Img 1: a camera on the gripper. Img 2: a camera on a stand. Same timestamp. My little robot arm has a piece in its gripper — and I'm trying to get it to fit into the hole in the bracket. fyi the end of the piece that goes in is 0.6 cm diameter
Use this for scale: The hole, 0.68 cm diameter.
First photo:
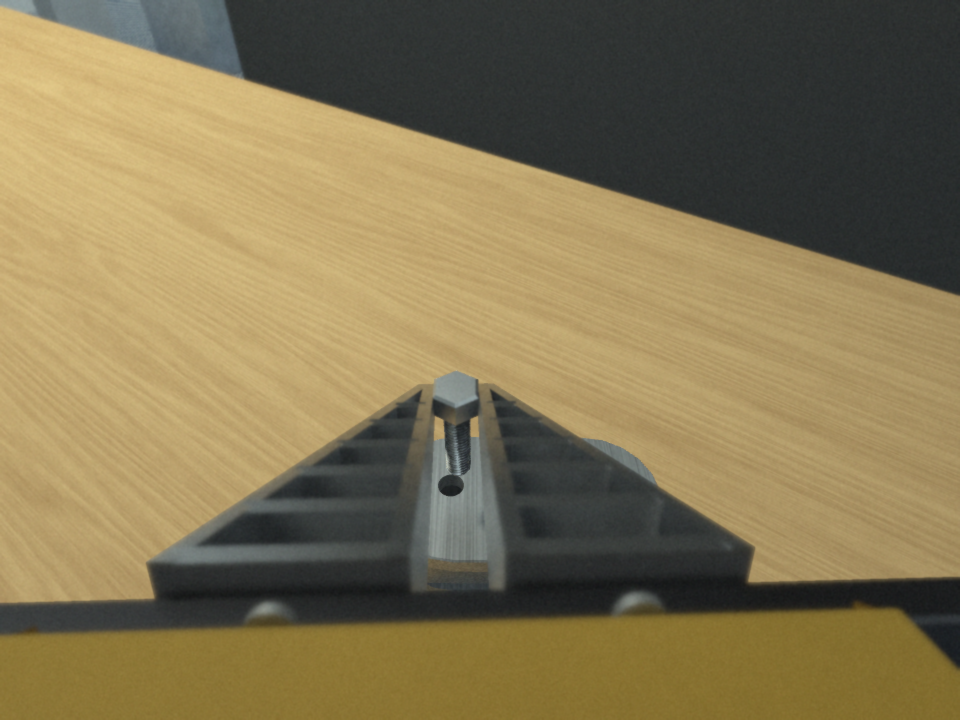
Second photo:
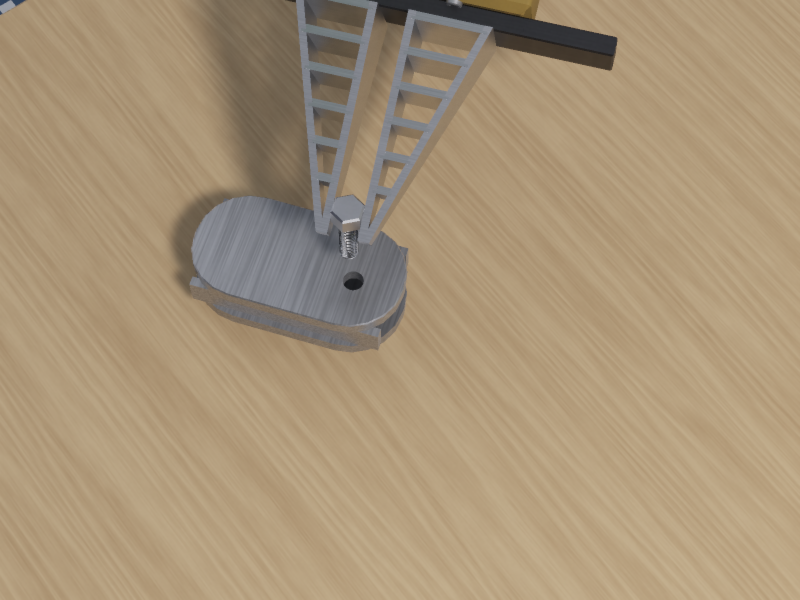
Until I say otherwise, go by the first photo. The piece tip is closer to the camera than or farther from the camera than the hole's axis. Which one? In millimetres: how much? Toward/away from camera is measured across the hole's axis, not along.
closer, 3.5 mm
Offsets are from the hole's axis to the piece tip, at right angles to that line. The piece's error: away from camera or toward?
Toward the camera.
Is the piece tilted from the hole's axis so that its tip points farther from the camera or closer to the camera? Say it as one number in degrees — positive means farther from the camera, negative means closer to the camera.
0
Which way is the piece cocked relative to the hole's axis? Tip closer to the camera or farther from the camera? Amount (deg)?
0°
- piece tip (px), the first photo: [458, 466]
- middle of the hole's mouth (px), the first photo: [451, 485]
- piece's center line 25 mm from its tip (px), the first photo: [456, 394]
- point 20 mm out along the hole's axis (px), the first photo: [449, 435]
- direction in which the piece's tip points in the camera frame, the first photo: [-0.01, 0.73, 0.68]
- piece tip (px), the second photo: [348, 251]
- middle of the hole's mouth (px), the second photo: [353, 280]
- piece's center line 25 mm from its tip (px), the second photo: [347, 211]
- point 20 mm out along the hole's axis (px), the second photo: [351, 251]
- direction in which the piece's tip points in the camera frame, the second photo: [-0.02, 0.44, 0.90]
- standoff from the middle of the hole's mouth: 12.7 mm
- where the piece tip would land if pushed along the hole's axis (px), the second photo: [349, 270]
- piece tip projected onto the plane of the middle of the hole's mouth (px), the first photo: [459, 496]
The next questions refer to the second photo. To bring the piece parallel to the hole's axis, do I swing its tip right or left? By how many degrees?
right, 1°
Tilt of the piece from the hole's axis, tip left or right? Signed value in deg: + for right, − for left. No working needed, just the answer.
-1
